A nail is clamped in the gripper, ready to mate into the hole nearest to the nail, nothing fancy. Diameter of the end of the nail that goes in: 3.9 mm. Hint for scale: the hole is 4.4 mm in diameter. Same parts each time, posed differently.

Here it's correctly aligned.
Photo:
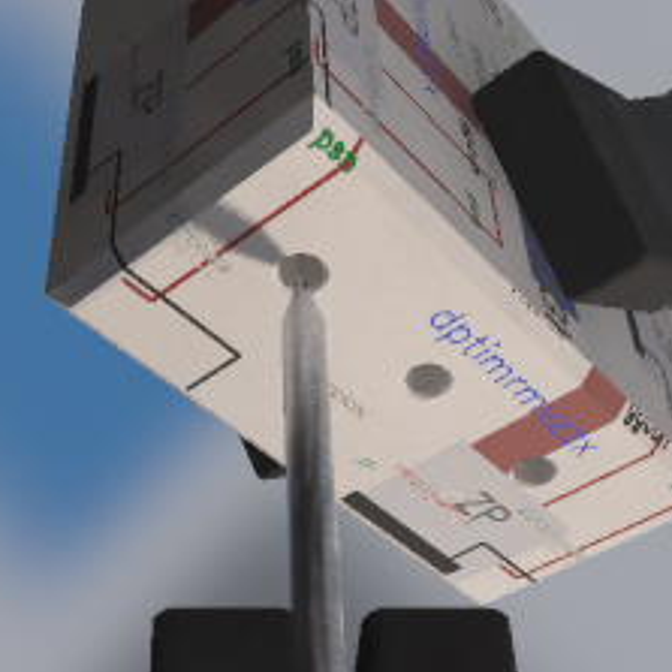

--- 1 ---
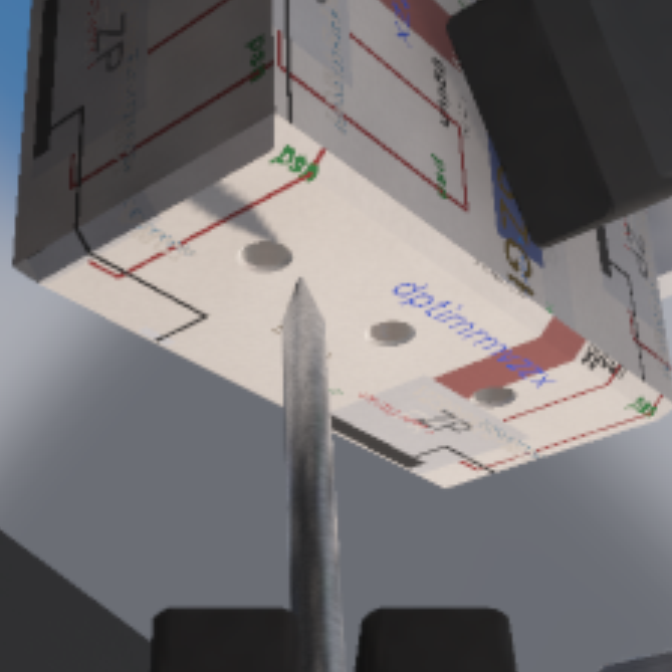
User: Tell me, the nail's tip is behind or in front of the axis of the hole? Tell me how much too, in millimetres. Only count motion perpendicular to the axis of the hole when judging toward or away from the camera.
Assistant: 0 mm
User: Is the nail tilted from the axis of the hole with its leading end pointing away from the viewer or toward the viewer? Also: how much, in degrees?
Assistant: 15 degrees away
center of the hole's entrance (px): (264, 257)

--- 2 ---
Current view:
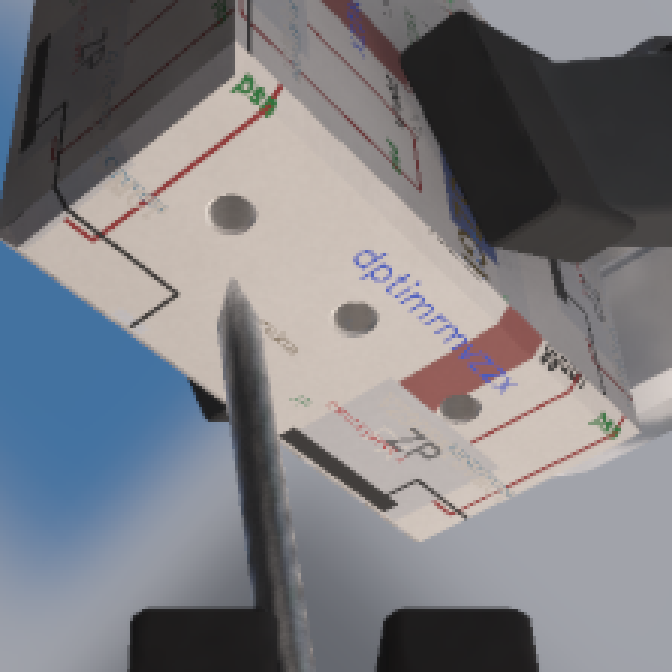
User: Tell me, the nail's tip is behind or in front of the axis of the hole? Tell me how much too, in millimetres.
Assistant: 3 mm in front
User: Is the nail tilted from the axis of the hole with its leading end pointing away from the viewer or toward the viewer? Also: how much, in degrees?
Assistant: 0 degrees
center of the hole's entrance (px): (230, 215)

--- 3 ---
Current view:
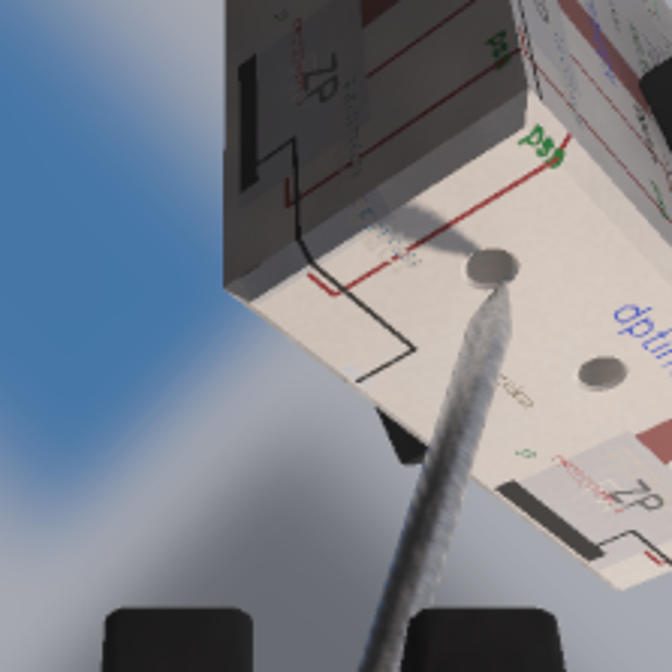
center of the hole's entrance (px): (490, 269)

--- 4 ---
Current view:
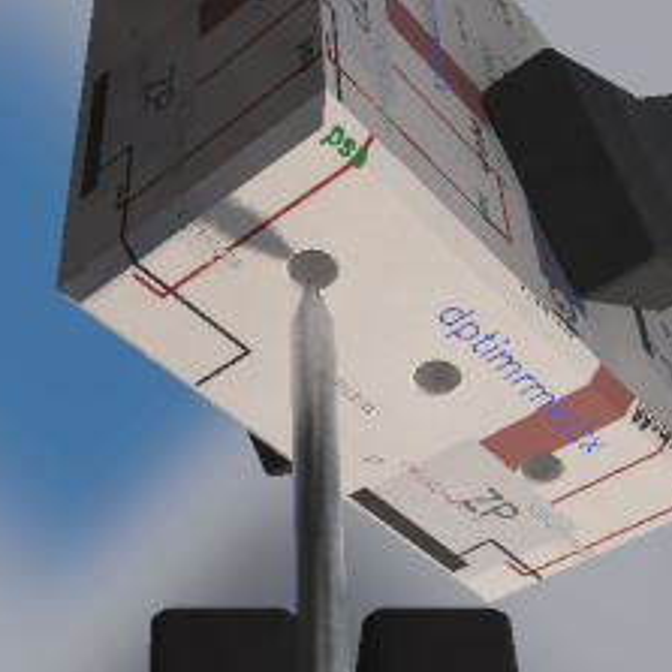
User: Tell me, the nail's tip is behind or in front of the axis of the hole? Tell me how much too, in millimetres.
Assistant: 0 mm
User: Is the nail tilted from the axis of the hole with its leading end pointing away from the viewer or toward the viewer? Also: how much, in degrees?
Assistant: 0 degrees
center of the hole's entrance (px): (310, 270)
